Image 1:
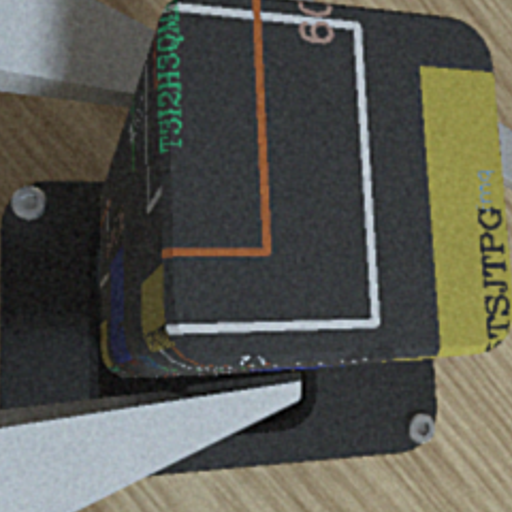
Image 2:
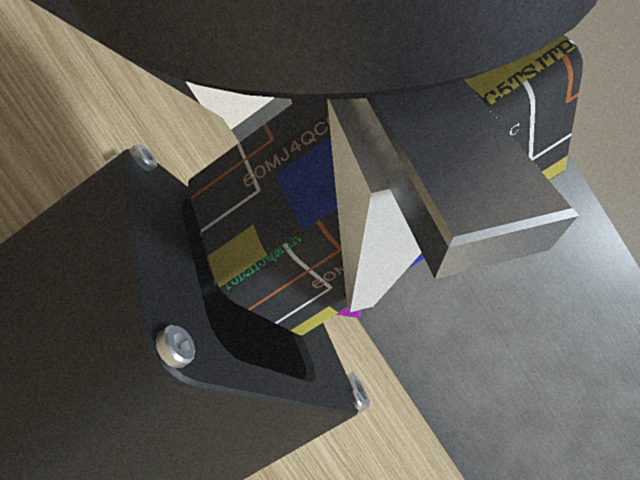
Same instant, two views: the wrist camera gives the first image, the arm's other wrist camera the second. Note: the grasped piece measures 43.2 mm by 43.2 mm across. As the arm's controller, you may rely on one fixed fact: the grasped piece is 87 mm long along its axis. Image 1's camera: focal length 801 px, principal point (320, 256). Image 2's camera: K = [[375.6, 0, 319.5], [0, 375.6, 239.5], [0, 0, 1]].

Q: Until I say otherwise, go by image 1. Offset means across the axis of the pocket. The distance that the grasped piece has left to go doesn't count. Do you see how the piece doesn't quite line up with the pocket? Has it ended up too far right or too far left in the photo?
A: It's ended up too far left.
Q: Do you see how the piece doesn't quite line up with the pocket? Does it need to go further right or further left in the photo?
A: It needs to go further right.
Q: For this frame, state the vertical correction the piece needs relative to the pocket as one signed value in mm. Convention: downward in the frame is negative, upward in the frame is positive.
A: -9.9 mm
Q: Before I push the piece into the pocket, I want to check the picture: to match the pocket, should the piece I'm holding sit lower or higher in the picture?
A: lower
